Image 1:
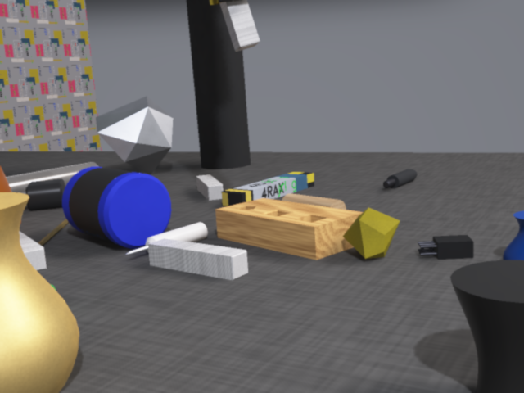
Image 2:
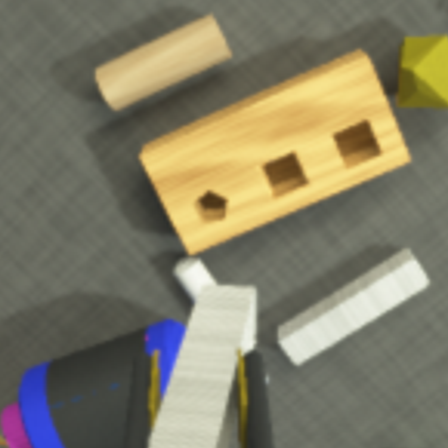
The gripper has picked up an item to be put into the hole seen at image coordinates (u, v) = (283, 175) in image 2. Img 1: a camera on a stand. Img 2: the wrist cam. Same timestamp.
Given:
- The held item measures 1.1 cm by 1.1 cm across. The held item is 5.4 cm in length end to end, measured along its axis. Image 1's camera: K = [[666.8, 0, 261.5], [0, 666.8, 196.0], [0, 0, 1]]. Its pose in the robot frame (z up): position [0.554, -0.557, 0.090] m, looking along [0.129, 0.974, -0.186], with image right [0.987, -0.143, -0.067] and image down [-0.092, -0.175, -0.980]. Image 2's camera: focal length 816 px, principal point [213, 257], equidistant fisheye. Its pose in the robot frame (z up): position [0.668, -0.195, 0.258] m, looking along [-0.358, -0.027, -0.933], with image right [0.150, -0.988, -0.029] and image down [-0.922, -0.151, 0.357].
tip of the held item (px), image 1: [247, 47]
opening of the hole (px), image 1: [277, 212]
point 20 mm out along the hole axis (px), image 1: [274, 175]
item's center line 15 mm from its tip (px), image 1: [238, 19]
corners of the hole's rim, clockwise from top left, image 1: [261, 213], [277, 209], [292, 212], [276, 216]
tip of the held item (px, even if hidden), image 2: [229, 305]
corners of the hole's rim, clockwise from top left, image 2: [258, 166], [293, 151], [308, 184], [274, 199]
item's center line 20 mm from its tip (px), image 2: [212, 366]
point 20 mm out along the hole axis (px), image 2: [287, 194]
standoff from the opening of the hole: 85.9 mm
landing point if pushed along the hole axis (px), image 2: [232, 191]
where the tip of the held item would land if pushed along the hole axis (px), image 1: [259, 208]

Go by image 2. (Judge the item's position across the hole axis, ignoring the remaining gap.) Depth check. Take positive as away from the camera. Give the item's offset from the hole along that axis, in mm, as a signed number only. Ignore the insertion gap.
+3.6

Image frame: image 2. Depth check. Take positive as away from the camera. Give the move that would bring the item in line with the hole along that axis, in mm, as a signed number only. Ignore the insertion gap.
-3.6

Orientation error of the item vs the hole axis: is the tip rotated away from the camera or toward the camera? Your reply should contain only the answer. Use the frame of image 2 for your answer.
toward

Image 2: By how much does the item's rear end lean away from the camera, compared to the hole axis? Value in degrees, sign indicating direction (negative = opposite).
11

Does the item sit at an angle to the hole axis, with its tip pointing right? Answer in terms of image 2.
yes

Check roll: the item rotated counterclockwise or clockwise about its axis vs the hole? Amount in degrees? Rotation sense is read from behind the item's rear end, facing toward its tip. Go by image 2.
clockwise, 24°
